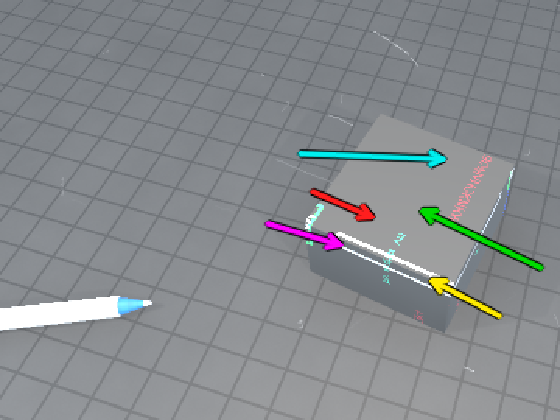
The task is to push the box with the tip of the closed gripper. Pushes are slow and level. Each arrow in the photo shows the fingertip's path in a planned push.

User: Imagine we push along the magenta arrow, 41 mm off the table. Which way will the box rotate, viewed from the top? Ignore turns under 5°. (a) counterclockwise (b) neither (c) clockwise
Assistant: a
